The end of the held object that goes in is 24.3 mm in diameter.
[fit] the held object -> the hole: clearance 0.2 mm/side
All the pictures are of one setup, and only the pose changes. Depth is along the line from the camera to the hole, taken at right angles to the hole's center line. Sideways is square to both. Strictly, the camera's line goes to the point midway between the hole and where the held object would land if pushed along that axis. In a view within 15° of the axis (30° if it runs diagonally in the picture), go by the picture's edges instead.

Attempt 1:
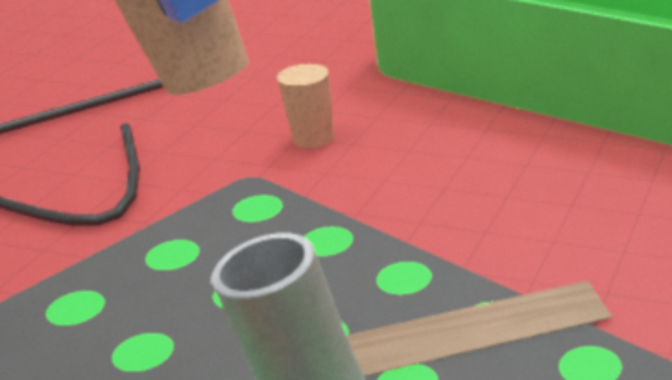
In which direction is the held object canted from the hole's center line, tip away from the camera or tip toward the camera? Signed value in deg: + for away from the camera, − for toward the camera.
-7.0
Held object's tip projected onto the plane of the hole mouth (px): (280, 258)
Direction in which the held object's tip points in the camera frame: [0.27, 0.82, 0.50]
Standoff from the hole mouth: 57.1 mm

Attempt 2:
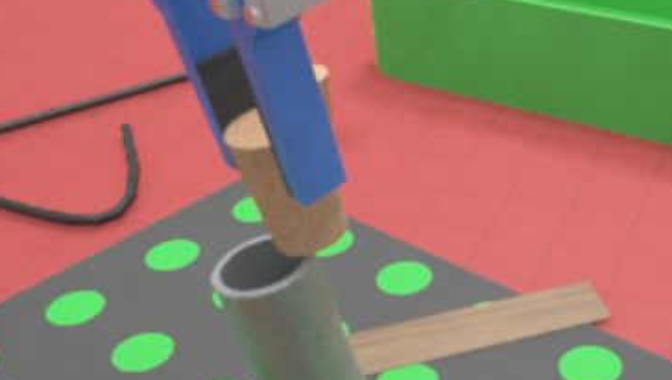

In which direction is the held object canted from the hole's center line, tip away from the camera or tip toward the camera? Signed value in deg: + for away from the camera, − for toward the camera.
0.0
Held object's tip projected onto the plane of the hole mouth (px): (312, 234)
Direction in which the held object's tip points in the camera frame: [0.19, 0.79, 0.59]
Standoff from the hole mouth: 0.1 mm

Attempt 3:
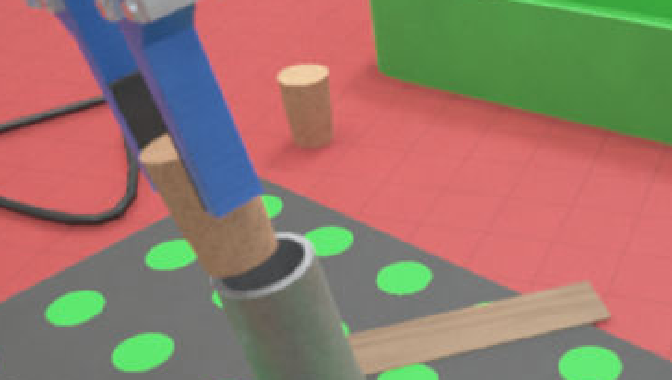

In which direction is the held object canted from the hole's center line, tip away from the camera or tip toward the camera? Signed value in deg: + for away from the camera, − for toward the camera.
-6.9
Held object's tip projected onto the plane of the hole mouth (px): (244, 263)
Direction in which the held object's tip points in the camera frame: [0.26, 0.83, 0.50]
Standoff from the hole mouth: 2.8 mm

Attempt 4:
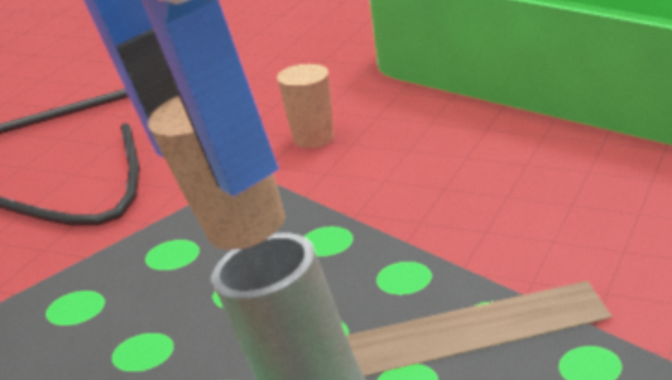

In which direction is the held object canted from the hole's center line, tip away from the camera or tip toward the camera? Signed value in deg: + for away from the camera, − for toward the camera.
0.0
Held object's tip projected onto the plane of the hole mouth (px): (262, 263)
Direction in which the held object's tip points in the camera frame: [0.19, 0.79, 0.59]
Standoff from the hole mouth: 12.8 mm

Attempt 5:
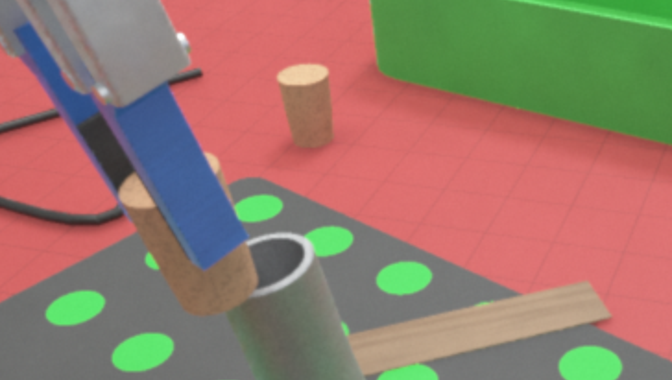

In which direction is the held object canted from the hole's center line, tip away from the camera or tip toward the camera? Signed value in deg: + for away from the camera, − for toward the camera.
0.4
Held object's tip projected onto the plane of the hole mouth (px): (219, 291)
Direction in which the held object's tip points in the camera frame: [0.18, 0.78, 0.59]
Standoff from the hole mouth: 0.2 mm

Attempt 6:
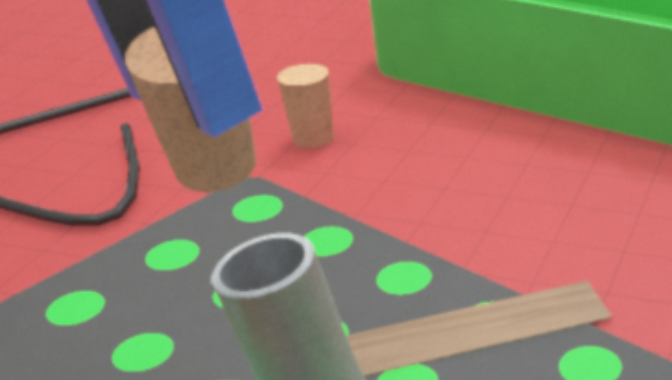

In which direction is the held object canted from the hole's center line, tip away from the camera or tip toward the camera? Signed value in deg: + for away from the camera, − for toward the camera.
14.1
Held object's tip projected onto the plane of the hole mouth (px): (255, 259)
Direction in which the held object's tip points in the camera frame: [0.02, 0.67, 0.74]
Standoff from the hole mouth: 31.6 mm

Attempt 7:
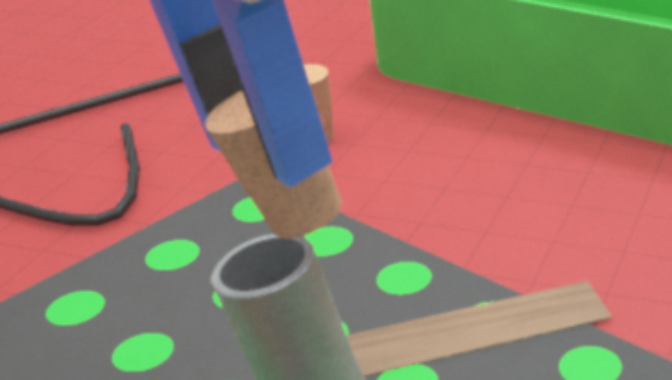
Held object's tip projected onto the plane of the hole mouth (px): (313, 231)
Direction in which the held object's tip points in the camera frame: [0.30, 0.76, 0.58]
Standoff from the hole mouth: 5.8 mm

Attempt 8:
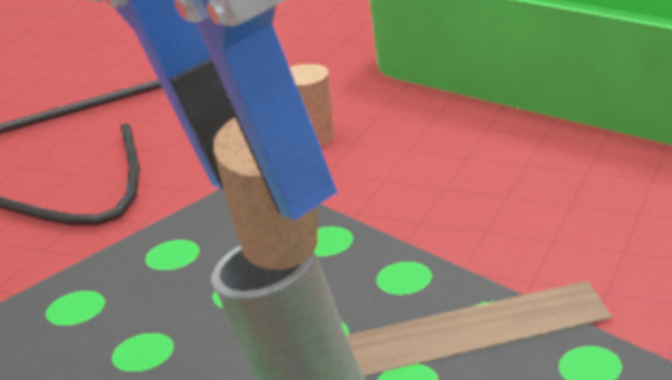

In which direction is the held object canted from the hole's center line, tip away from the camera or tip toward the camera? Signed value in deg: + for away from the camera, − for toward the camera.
15.8
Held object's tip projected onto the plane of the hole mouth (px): (283, 251)
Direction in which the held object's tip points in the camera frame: [-0.06, 0.67, 0.74]
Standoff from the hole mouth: 3.5 mm
